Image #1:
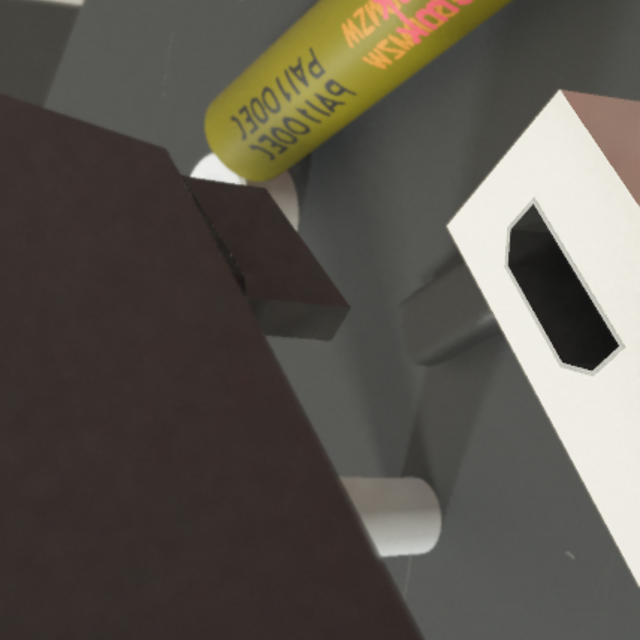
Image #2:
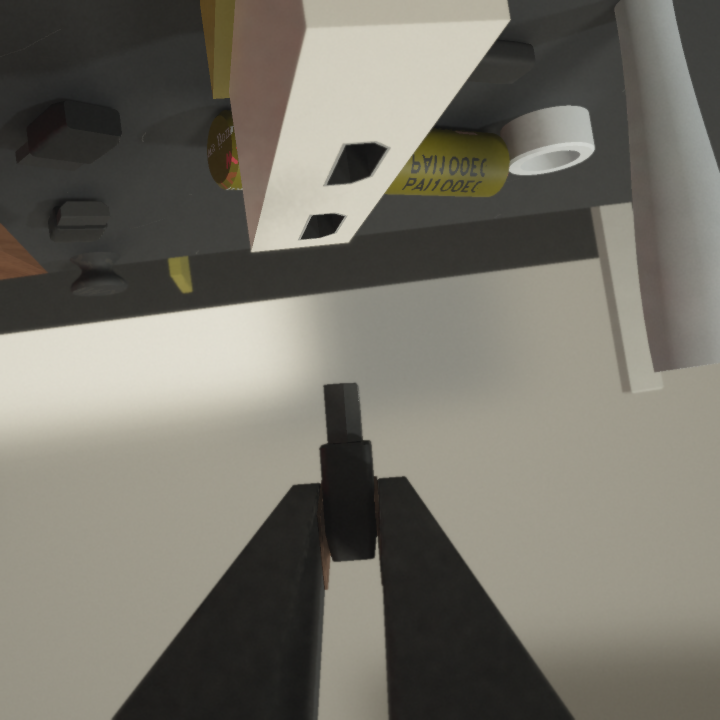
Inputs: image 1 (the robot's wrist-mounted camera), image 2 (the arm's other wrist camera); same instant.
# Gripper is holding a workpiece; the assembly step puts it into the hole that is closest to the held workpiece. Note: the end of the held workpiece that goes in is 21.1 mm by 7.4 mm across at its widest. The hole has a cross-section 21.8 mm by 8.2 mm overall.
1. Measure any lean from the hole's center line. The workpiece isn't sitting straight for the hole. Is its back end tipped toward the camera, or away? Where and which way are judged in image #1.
Toward

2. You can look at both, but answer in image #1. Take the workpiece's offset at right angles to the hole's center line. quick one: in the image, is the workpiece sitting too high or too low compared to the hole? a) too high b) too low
a

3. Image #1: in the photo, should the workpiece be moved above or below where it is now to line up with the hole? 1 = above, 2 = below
2

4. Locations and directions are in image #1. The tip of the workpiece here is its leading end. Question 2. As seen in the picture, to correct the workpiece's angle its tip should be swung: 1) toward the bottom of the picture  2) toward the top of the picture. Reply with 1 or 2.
2

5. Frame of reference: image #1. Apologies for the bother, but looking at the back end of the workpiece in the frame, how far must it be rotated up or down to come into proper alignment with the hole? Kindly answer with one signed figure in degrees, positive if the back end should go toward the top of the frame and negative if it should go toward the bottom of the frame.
-2.7°

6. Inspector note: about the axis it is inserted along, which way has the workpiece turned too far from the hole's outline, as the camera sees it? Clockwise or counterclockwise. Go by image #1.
counterclockwise

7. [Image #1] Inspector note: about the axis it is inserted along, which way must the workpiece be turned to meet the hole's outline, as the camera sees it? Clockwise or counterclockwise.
clockwise
